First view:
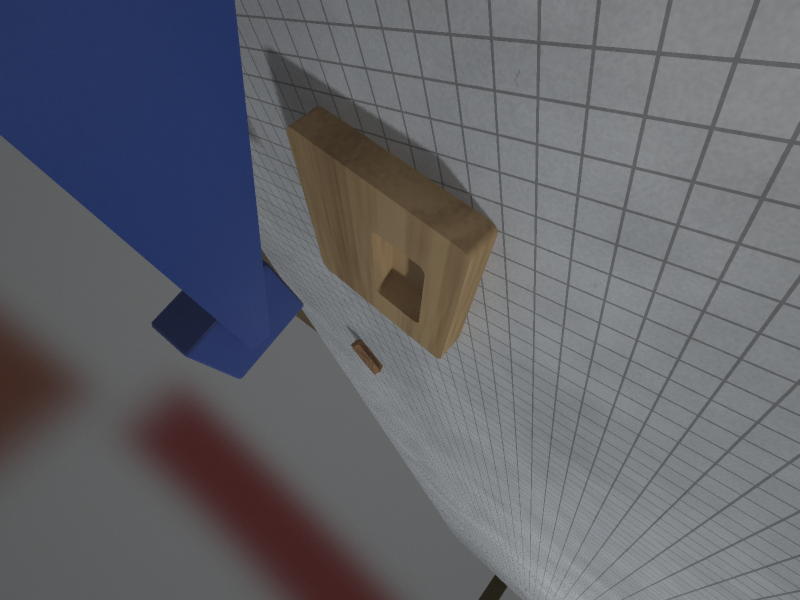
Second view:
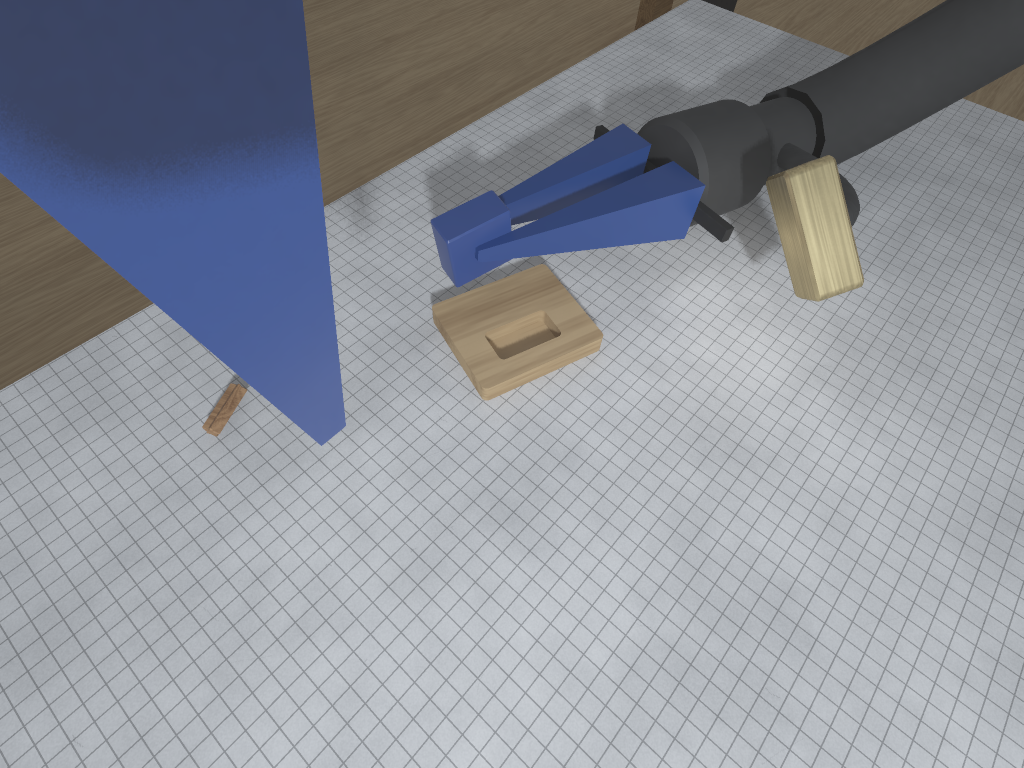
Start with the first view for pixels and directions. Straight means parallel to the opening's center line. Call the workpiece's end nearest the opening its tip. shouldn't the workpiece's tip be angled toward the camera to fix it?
no

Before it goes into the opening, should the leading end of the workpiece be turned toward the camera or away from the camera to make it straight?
away

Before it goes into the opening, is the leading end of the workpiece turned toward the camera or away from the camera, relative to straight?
toward

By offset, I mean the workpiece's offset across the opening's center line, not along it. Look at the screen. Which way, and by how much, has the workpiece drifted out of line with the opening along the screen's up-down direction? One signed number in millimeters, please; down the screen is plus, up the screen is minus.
-29.7 mm

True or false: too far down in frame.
False

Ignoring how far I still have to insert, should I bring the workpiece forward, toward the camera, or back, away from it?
I should bring it forward.

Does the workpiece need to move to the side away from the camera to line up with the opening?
No

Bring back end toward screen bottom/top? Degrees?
Toward screen top, 7°

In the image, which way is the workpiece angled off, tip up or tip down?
Tip up

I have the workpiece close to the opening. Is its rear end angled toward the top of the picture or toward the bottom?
Bottom
